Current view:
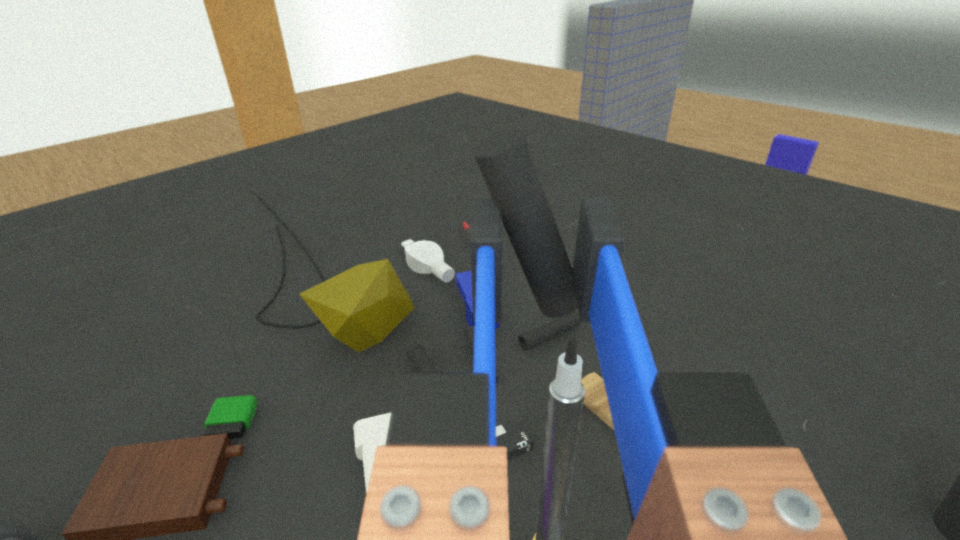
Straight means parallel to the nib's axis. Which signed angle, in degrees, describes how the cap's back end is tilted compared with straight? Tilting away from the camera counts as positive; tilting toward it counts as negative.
-6°

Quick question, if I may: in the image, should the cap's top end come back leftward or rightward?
It should come back 20° rightward.

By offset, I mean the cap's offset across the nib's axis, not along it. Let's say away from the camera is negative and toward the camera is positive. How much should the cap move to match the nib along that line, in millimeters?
+2 mm

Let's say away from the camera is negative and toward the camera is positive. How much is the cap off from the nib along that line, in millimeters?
-2 mm

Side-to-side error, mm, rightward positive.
-4 mm

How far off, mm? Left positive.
4 mm

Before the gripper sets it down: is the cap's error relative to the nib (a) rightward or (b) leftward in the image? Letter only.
b
